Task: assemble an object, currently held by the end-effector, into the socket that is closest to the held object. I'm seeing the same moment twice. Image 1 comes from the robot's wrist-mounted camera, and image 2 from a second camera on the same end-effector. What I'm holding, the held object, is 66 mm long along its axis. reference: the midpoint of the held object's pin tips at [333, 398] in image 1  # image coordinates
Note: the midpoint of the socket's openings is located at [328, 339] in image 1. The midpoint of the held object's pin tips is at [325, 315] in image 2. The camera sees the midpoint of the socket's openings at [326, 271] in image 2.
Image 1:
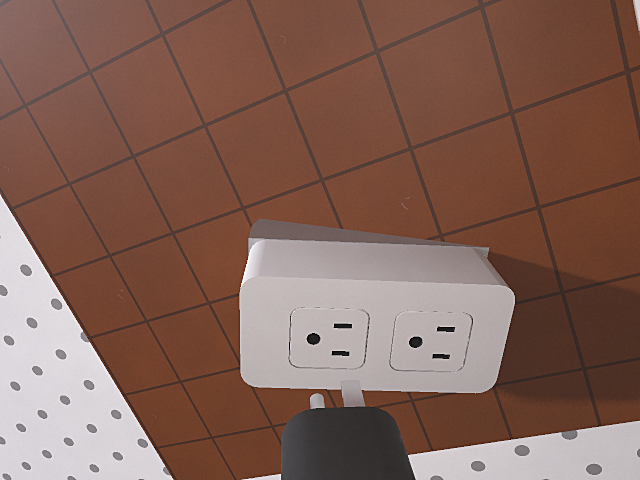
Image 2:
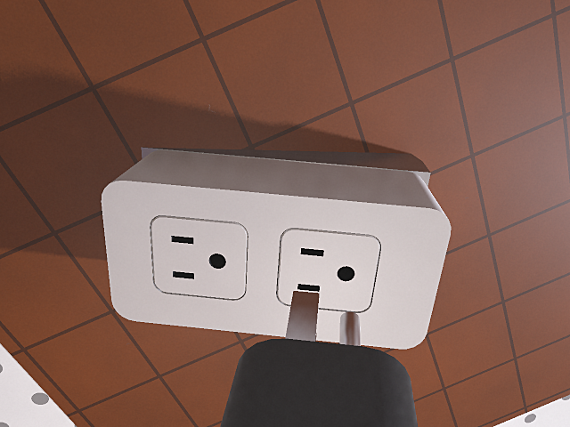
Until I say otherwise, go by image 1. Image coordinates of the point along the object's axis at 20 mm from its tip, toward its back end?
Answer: [340, 438]
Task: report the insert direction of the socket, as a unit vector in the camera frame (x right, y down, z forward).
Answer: [-0.02, -0.39, 0.92]
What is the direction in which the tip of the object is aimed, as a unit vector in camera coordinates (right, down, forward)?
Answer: [-0.07, -0.30, 0.95]
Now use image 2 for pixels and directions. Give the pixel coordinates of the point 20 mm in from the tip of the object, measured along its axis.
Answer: [321, 380]
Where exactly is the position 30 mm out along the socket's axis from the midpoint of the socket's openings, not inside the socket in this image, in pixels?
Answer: [328, 333]
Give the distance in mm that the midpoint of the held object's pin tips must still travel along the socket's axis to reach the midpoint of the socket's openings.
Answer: 28.5 mm
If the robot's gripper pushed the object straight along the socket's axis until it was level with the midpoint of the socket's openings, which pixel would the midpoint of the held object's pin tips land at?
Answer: [325, 259]
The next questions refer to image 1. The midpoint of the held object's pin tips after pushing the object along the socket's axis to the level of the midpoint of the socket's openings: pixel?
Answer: [330, 348]
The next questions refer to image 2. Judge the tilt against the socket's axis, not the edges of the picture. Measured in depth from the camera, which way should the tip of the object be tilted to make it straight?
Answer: Away from the camera
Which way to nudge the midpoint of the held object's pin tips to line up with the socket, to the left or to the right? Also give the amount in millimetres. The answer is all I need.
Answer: 0.5 mm right
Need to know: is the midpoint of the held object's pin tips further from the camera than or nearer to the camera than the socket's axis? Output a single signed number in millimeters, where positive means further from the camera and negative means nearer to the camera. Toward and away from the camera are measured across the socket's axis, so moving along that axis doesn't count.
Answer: -4.3
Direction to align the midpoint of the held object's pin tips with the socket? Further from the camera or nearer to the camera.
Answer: further
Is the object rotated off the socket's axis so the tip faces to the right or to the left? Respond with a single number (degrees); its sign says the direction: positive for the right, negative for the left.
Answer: 2.9
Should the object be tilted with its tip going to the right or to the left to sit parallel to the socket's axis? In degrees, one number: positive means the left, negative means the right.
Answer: 2.9
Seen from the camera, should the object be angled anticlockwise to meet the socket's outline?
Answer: No
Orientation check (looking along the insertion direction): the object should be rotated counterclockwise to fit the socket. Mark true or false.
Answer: False
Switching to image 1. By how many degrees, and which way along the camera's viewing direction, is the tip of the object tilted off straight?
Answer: 5.2° away from the camera
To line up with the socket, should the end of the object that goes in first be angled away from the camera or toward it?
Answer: toward
